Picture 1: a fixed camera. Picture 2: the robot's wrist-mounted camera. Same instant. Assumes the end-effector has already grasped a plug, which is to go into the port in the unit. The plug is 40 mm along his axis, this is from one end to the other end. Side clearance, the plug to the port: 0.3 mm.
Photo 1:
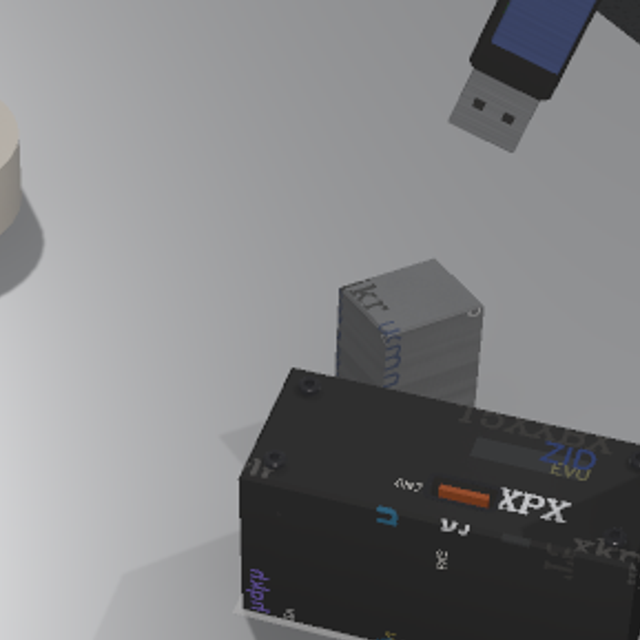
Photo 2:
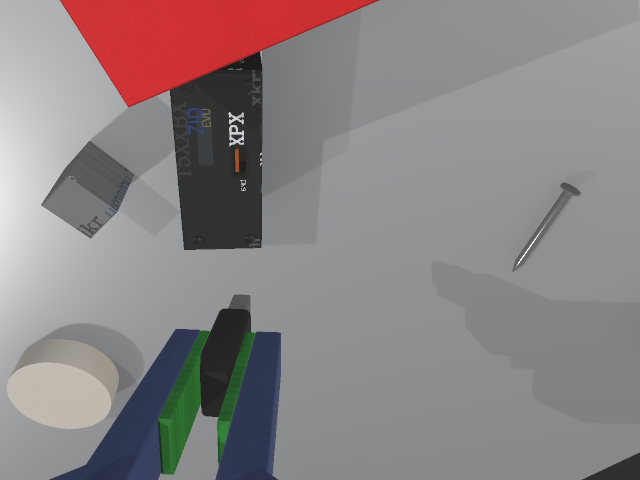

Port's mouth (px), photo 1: x=463, y=492
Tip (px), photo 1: x=482, y=132
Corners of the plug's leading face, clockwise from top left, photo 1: x=453, y=110, x=518, y=141, x=512, y=154, x=447, y=122
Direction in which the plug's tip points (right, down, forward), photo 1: [-0.34, 0.68, 0.64]
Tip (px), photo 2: x=242, y=314
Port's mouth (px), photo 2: x=239, y=161
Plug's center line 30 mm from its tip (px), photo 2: x=222, y=371
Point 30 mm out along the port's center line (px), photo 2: x=241, y=204
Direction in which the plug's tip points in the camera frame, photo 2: [0.03, -0.30, 0.95]
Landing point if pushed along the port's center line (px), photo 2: x=237, y=163
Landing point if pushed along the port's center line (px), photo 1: x=461, y=489
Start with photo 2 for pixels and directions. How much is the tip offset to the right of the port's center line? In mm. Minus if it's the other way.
-0.8
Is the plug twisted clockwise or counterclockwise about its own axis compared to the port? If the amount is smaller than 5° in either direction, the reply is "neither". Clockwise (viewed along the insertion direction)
neither
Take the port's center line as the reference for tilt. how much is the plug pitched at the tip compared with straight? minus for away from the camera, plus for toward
-19°
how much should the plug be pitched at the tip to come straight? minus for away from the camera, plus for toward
+19°
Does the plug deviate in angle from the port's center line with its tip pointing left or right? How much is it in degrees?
Right, 9°
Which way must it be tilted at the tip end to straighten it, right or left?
left
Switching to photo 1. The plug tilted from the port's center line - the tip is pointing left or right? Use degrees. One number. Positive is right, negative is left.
-20
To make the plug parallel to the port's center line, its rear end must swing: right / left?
Left
